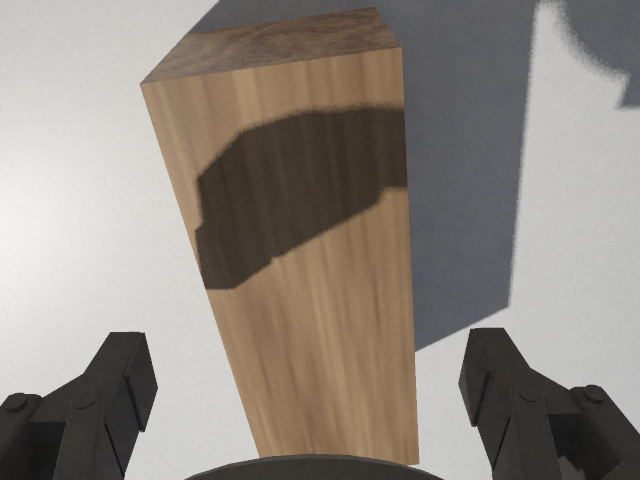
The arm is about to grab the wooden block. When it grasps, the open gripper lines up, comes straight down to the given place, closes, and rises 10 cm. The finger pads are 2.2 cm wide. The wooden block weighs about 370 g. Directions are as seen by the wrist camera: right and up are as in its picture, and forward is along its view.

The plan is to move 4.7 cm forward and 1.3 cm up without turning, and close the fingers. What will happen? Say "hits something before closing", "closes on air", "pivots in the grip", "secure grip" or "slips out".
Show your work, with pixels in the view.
Open fingertips: [193, 294] and [427, 292]
Their height above the table: 3.6 cm
Way in: clear.
The fingers overlap it by 2.2 cm from their tips.
Width at the pads: 6.7 cm
Once gripped, the pads press on it about 5° from head-on.
Weight: about 370 g
Center of mass: [314, 270], 0.6 cm horizontally from the middle of where it's gripped
The pads can hold that.
Answer: secure grip
